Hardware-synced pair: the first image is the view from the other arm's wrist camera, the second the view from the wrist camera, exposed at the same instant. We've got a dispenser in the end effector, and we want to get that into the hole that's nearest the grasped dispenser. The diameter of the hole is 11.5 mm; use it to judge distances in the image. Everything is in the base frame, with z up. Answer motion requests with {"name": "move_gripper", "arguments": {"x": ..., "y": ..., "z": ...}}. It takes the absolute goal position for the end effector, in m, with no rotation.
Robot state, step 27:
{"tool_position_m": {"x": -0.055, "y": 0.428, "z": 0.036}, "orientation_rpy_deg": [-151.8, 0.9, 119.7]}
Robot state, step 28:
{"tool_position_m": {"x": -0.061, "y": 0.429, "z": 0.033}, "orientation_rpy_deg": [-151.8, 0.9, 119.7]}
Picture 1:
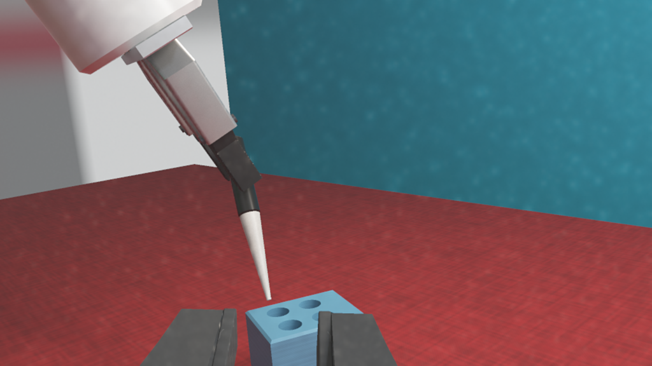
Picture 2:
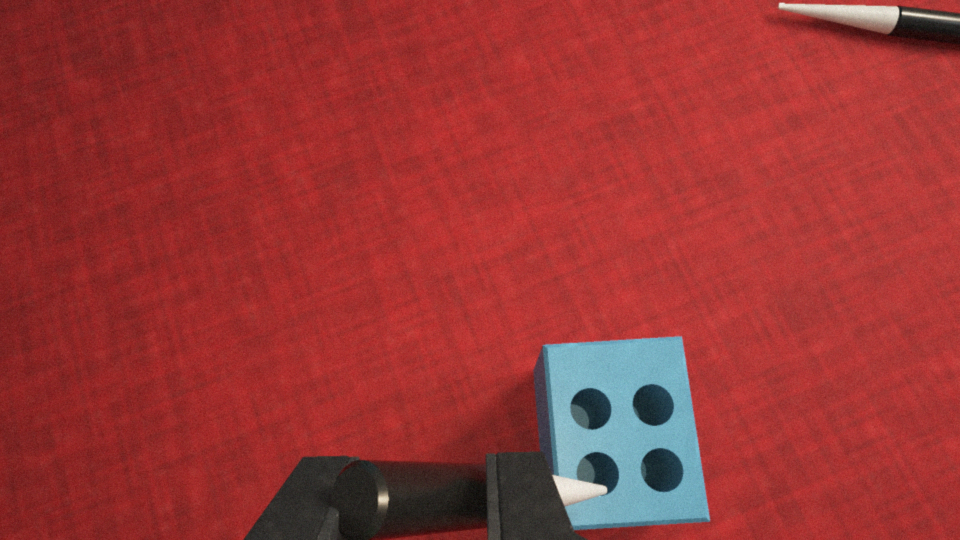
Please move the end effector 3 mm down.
{"name": "move_gripper", "arguments": {"x": -0.061, "y": 0.429, "z": 0.030}}

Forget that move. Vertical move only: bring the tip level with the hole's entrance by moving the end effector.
{"name": "move_gripper", "arguments": {"x": -0.061, "y": 0.429, "z": 0.026}}
